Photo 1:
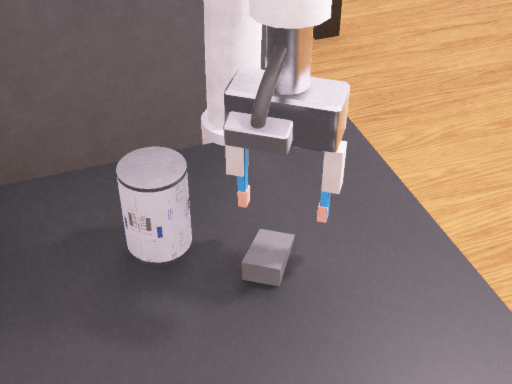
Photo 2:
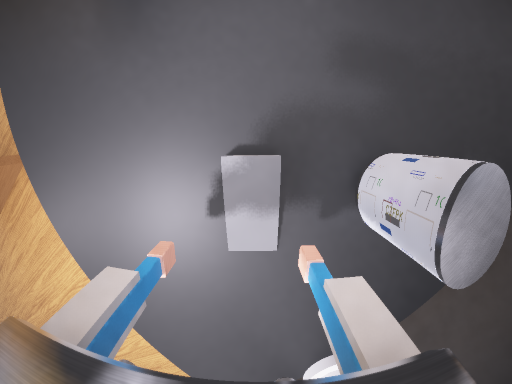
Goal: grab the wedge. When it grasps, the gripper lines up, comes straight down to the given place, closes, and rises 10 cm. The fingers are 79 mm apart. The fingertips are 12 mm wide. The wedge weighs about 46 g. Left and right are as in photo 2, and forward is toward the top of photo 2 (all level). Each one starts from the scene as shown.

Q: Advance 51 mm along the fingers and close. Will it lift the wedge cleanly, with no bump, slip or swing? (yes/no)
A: yes

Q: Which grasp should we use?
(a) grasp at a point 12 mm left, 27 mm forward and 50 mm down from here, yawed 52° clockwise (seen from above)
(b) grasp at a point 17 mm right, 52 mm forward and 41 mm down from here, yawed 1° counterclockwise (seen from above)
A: (b)

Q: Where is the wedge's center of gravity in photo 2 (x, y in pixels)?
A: (251, 193)
